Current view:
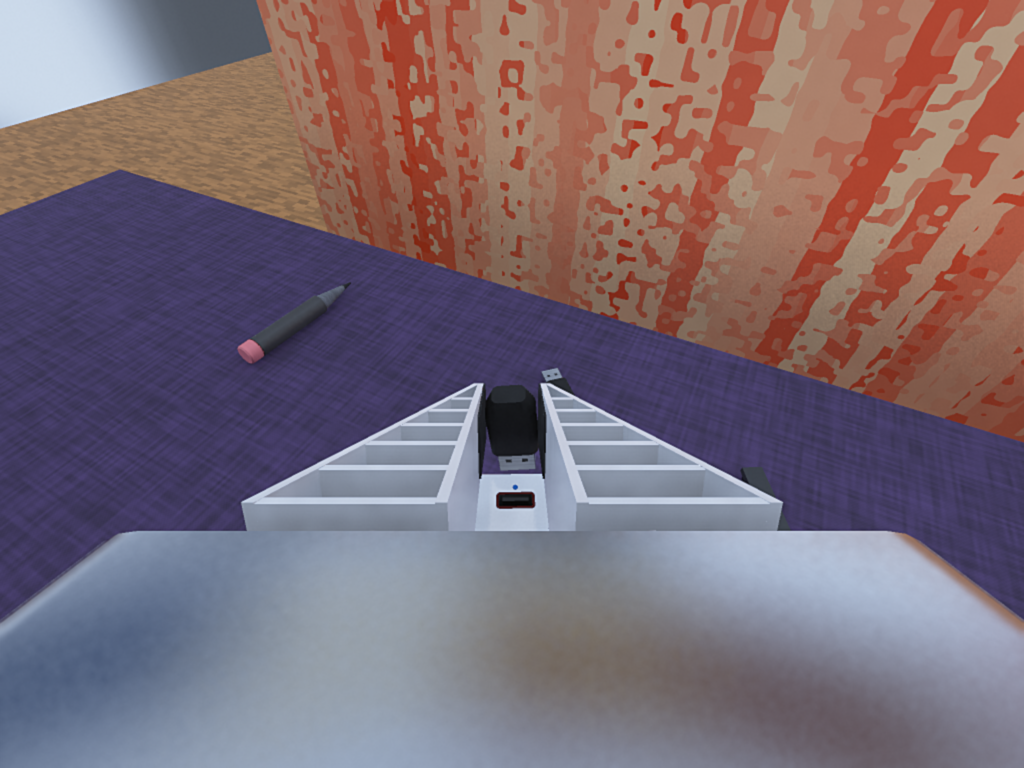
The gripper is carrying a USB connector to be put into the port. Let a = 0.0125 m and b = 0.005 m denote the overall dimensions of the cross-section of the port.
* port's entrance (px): (515, 500)
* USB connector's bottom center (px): (518, 464)
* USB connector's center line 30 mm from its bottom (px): (510, 406)
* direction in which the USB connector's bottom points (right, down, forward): [0.09, 0.68, 0.72]
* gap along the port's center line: 21.4 mm
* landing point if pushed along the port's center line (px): (517, 496)
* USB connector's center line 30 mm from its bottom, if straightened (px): (519, 406)
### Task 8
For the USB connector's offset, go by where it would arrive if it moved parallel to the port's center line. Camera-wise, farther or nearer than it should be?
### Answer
Farther
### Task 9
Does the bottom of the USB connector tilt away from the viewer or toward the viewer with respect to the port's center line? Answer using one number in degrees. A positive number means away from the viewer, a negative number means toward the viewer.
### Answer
0
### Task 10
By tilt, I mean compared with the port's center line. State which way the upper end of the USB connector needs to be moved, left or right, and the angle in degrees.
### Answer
Right, 5 degrees
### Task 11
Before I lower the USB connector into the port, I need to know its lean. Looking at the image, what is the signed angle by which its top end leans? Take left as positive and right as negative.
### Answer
5°
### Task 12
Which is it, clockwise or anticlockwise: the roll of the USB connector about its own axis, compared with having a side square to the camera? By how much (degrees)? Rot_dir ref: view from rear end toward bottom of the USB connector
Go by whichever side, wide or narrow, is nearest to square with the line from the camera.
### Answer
clockwise, 6°
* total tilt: 5°
